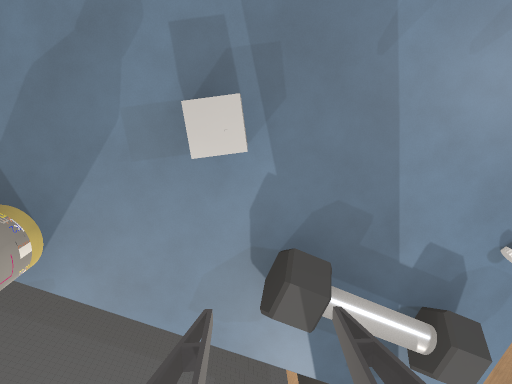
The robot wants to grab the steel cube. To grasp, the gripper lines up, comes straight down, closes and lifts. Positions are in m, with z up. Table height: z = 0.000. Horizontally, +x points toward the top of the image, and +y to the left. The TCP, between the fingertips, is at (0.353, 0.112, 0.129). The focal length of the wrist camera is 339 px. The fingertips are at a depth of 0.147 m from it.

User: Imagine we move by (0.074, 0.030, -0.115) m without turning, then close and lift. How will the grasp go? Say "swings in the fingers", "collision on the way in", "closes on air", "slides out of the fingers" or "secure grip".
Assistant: secure grip

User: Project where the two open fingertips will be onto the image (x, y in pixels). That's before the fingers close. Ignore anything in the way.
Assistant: (182, 123) and (256, 122)

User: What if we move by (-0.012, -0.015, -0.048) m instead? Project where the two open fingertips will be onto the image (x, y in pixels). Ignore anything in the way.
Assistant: (248, 282) and (337, 281)

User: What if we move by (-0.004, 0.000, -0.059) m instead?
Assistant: (222, 261) and (308, 260)

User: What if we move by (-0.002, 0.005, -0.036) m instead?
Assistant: (210, 277) and (307, 276)

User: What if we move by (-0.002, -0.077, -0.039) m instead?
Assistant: (359, 273) and (453, 271)
